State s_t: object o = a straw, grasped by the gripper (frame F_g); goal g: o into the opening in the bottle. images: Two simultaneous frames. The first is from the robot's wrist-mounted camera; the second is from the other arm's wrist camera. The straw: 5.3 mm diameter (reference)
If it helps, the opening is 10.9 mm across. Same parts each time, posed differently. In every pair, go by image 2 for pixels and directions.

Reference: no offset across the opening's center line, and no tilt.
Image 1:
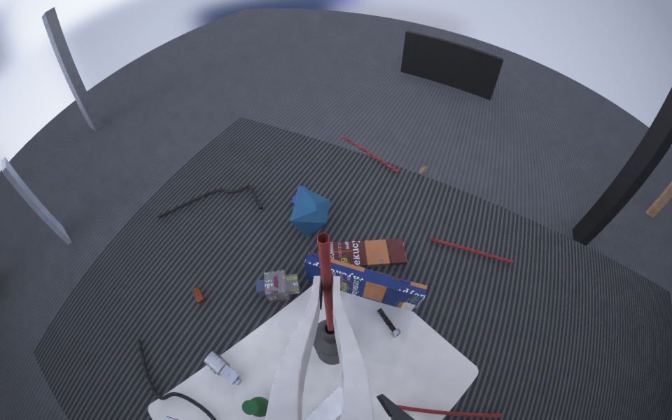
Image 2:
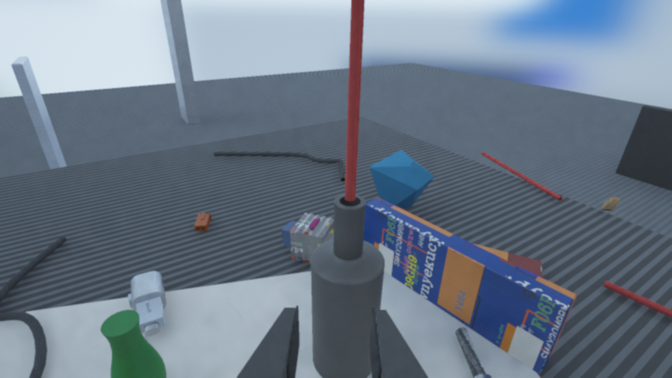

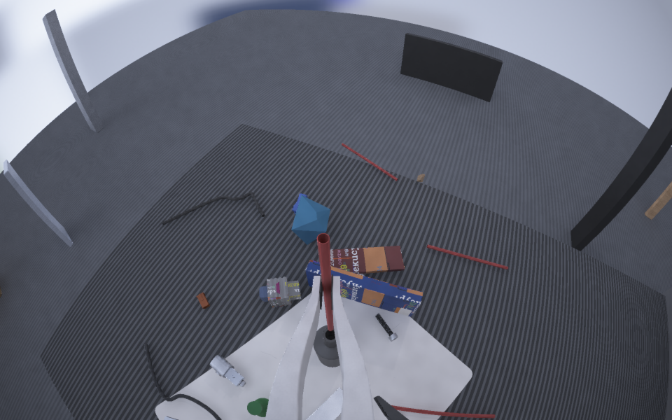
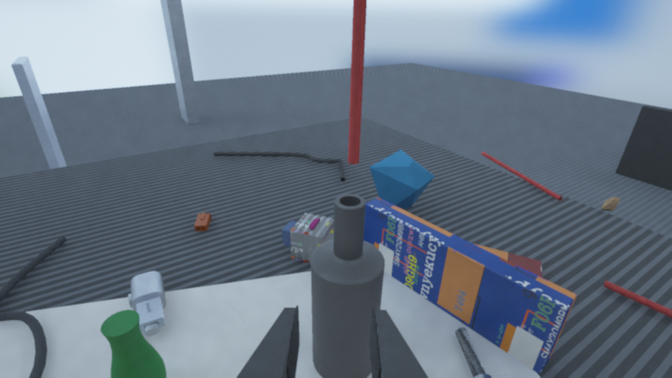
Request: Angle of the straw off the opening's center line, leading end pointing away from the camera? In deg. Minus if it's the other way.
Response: 0

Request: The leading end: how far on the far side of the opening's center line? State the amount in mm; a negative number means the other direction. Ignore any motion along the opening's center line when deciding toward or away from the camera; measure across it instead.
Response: 1.2
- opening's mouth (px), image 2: [350, 201]
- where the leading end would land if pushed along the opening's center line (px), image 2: [351, 199]
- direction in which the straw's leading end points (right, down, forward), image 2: [-0.02, 0.89, 0.46]
